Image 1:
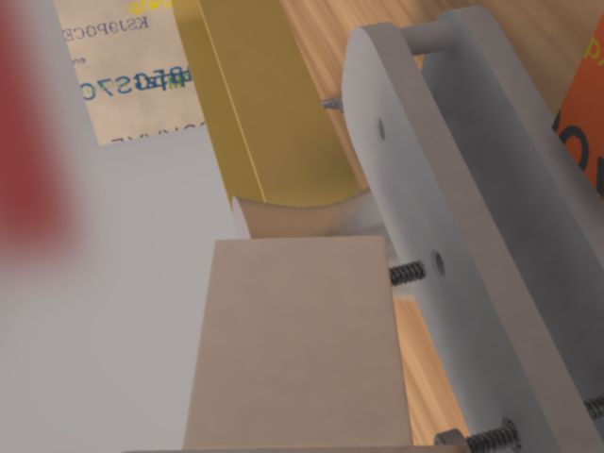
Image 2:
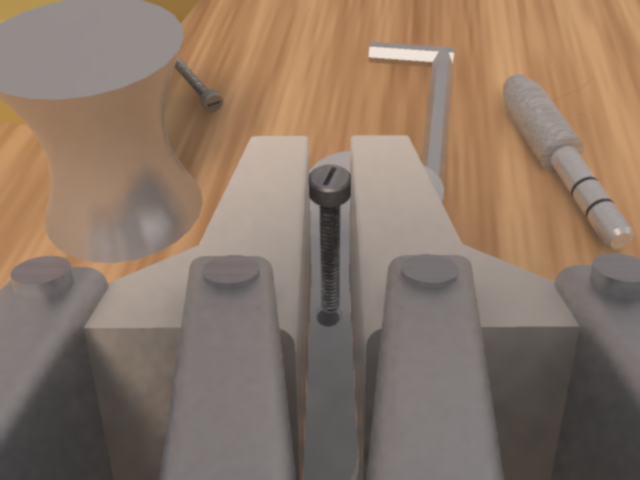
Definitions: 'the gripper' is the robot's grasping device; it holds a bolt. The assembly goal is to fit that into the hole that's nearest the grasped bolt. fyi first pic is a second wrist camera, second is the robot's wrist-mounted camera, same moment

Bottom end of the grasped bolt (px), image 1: [422, 269]
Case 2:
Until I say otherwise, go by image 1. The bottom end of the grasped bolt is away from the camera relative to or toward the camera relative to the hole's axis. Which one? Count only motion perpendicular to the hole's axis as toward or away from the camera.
Toward
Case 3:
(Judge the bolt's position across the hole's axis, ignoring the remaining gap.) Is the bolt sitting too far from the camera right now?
No
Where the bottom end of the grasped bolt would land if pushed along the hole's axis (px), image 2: [330, 317]
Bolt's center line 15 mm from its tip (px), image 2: [330, 237]
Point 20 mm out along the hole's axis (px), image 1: [309, 297]
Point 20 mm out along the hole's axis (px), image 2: [327, 223]
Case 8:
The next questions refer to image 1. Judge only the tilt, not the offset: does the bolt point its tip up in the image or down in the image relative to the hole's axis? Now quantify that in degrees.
0°
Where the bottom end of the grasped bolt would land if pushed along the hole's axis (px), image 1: [439, 265]
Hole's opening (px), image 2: [327, 315]
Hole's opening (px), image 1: [437, 264]
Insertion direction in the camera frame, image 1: [0.96, -0.22, 0.18]
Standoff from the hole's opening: 3 mm
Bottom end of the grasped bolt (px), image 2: [330, 306]
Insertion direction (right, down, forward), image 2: [0.01, 0.72, 0.69]
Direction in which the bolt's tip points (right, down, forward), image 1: [0.96, -0.22, 0.18]
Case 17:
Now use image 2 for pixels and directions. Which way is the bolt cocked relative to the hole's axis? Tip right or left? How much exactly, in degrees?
0°
